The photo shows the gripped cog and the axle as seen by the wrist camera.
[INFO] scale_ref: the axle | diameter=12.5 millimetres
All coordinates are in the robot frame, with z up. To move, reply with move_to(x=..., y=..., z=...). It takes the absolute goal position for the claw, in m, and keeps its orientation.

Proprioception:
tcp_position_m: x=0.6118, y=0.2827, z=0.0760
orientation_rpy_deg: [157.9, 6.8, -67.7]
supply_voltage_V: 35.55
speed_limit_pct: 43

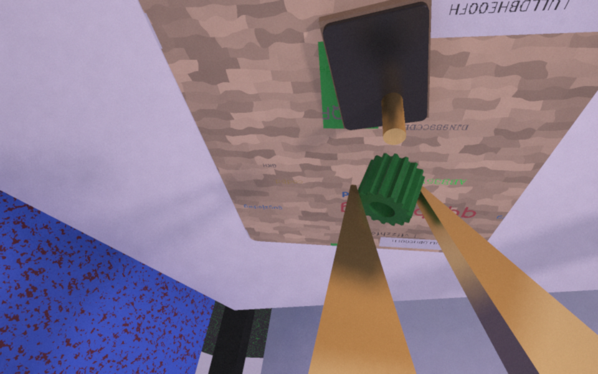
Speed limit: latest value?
43%

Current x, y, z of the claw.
x=0.6118, y=0.2827, z=0.0760

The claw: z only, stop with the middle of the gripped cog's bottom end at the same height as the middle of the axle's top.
move_to(x=0.6118, y=0.2827, z=0.0500)
